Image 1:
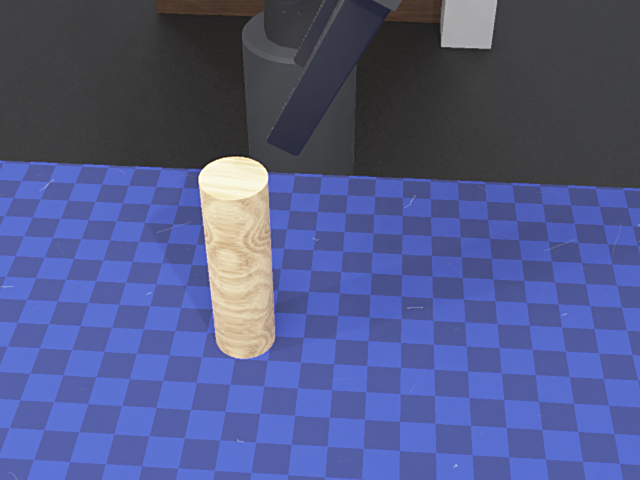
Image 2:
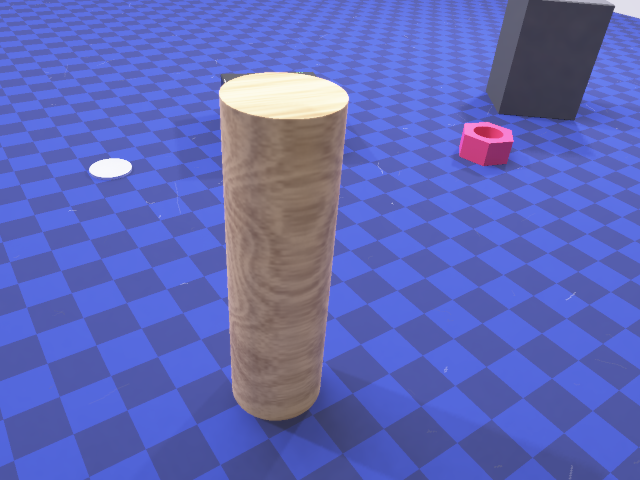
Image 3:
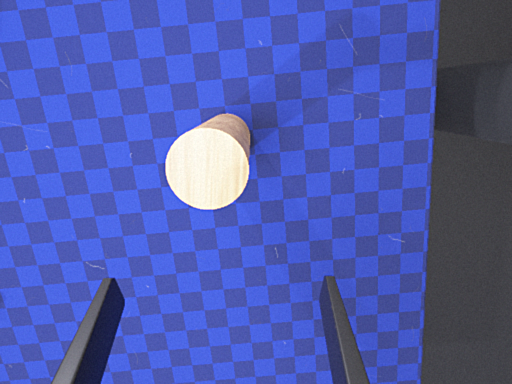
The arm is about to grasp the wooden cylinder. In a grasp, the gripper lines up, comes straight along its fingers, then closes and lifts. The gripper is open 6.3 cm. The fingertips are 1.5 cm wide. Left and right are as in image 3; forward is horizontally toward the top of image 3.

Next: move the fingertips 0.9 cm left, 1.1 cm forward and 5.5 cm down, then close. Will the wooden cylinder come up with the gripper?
No.

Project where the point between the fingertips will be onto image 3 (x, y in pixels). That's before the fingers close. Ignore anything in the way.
[210, 201]

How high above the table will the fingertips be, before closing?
9.7 cm

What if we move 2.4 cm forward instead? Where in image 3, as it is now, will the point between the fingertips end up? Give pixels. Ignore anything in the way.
[218, 215]
